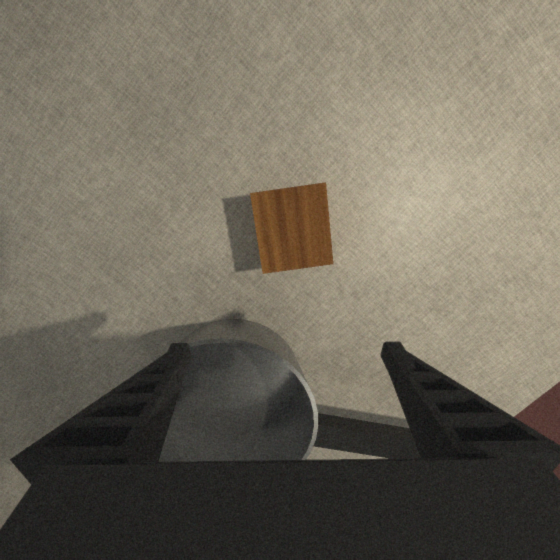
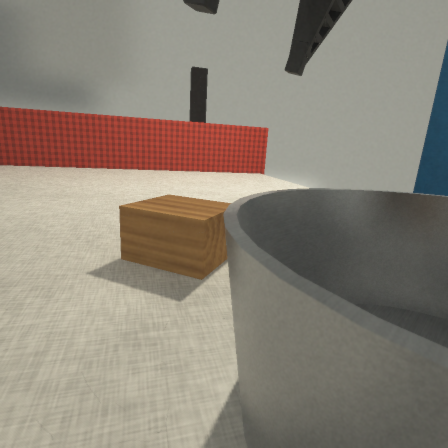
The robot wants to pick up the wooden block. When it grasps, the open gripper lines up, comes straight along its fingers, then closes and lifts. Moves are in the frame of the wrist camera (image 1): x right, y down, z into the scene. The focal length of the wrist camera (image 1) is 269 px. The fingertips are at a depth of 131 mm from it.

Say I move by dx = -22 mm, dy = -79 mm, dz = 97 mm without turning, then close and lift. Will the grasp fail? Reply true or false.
true

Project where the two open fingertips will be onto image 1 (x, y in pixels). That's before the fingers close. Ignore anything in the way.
[203, 227] and [313, 226]

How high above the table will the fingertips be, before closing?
12 mm

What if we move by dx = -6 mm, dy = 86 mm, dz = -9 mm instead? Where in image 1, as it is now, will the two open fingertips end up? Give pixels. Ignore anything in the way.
[170, 546] and [376, 543]
